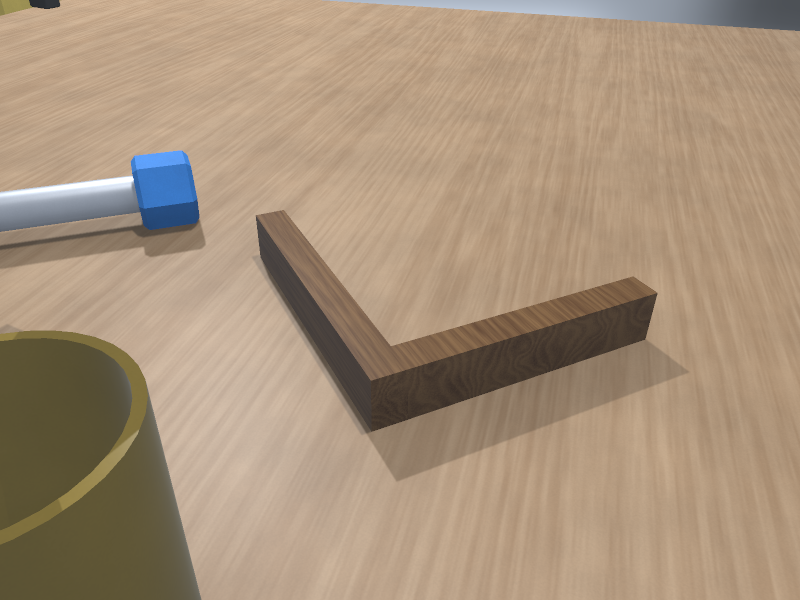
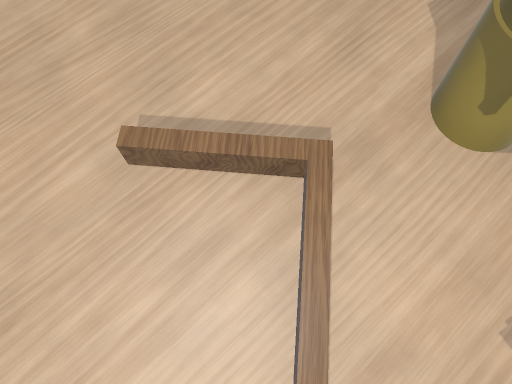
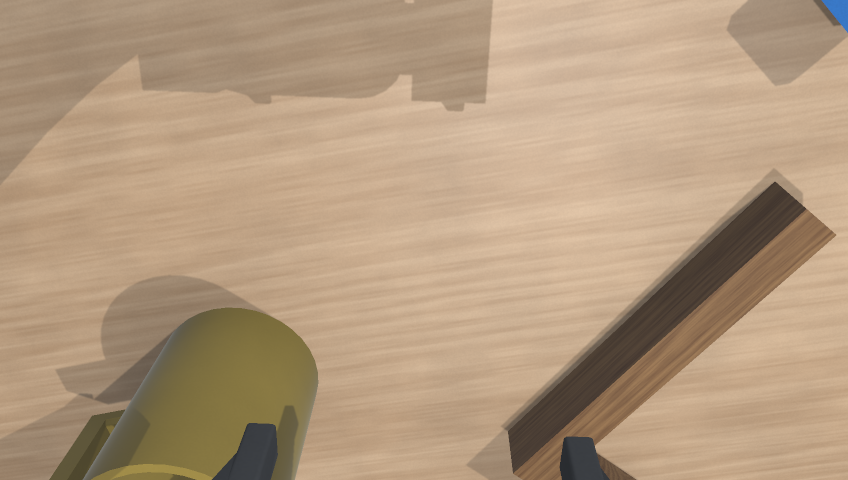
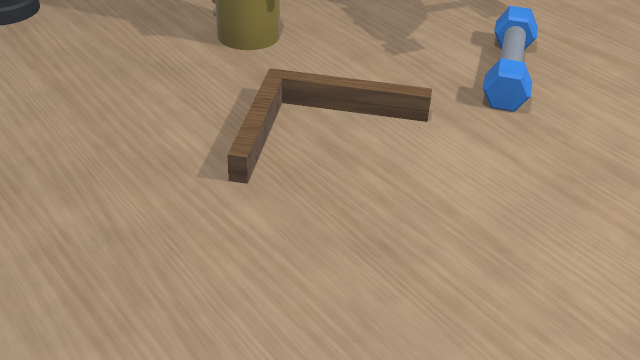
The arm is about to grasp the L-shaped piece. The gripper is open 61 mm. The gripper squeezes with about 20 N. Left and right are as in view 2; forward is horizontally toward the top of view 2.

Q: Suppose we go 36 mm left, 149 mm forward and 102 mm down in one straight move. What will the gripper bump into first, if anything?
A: The mug
